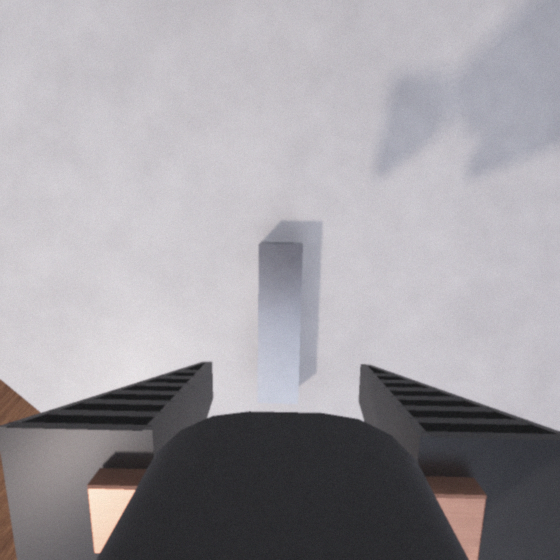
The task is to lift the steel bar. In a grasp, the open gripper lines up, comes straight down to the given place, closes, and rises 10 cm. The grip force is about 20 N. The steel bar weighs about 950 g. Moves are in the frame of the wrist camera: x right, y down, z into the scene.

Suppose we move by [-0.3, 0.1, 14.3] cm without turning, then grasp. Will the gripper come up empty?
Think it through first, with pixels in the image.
Open fingertips: [243, 330] and [315, 332]
Their height above the table: 1.6 cm
Way in: clear.
The fingers overlap it by 1.1 cm from their tips.
Width at the pads: 3.3 cm
Once gripped, the pads press on it head-on.
Weight: about 950 g
Center of mass: [279, 322], 0.7 cm horizontally from the middle of where it's gripped
The pads can hold that.
Answer: No.
